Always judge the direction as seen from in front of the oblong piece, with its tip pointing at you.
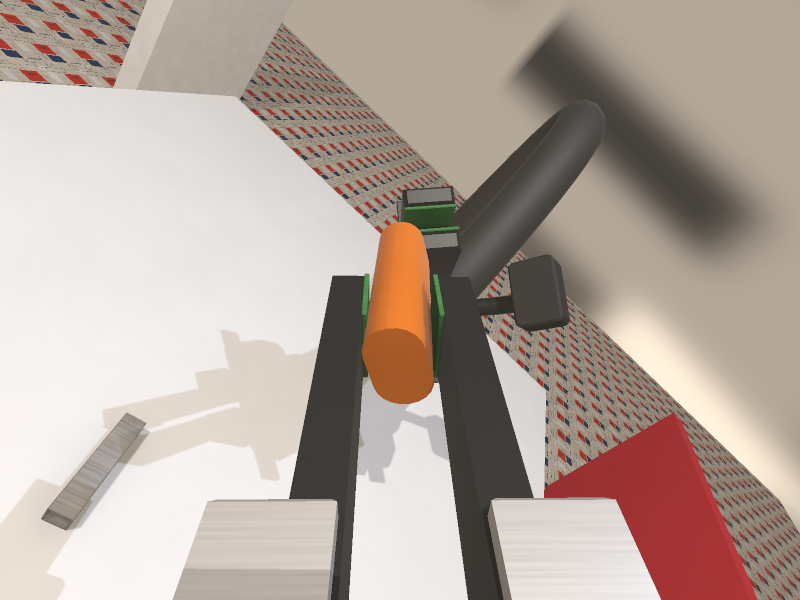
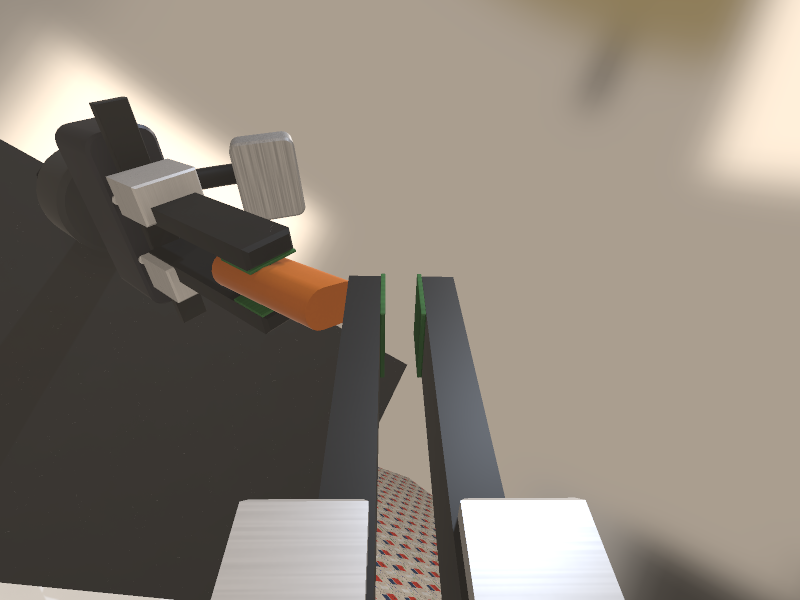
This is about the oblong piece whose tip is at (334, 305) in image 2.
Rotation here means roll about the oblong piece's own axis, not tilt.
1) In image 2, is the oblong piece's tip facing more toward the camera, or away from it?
toward
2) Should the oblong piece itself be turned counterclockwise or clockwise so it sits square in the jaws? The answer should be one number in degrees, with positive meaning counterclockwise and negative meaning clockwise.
15
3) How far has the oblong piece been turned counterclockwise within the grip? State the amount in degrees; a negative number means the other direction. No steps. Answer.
-15
